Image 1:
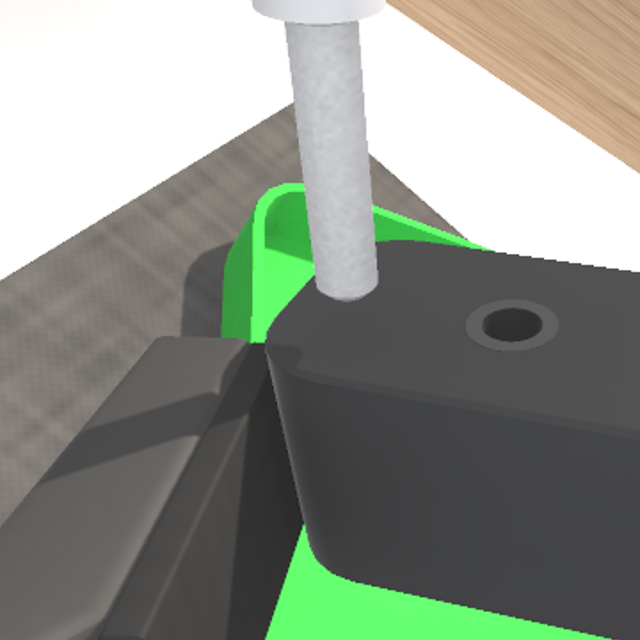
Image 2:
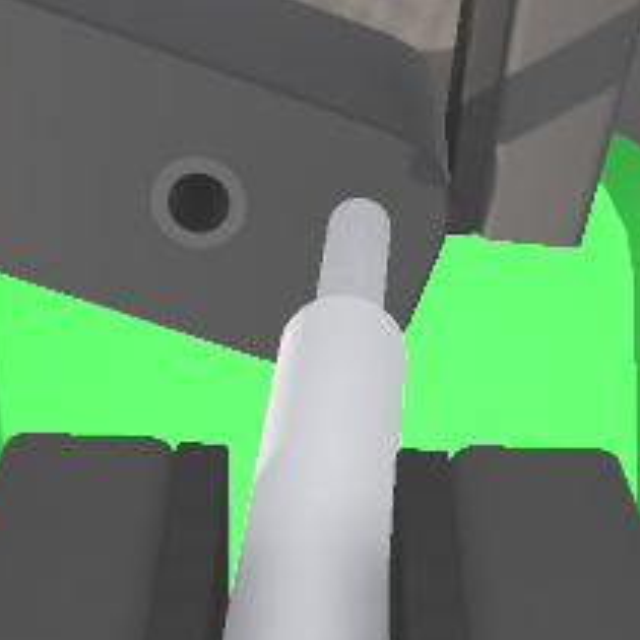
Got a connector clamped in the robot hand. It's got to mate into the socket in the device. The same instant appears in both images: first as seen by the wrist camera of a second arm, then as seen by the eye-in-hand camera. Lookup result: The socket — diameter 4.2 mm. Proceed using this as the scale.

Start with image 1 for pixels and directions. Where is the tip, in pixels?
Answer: (348, 289)

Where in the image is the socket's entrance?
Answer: (512, 325)

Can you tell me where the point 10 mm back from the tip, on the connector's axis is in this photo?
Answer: (333, 144)

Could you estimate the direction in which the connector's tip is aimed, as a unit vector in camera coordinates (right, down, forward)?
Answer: [-0.05, 0.77, 0.63]

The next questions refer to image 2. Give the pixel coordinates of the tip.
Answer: (360, 223)

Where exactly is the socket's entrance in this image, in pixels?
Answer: (198, 203)

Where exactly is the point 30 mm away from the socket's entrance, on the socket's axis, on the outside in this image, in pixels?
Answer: (147, 429)

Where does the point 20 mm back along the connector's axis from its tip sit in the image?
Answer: (341, 370)

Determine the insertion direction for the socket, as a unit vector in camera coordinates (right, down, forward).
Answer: [0.04, -0.58, 0.82]

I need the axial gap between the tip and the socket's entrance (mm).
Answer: 3

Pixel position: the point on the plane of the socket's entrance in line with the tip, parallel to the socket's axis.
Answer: (360, 204)

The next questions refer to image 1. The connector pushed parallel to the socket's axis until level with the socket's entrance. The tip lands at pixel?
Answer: (354, 331)

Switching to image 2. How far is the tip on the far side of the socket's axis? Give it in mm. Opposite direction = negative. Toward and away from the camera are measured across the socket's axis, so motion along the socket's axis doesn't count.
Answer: -1

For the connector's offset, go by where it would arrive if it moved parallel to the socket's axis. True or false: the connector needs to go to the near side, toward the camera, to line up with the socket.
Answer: False

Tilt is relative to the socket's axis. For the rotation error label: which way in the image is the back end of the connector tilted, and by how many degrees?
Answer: Left, 2°

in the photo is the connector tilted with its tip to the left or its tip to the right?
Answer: right

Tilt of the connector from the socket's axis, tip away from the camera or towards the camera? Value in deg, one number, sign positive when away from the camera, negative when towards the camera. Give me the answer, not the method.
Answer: 0

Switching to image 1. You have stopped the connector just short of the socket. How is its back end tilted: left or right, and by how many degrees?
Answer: Right, 3°

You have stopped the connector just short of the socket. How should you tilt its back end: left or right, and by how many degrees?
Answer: Left, 3°
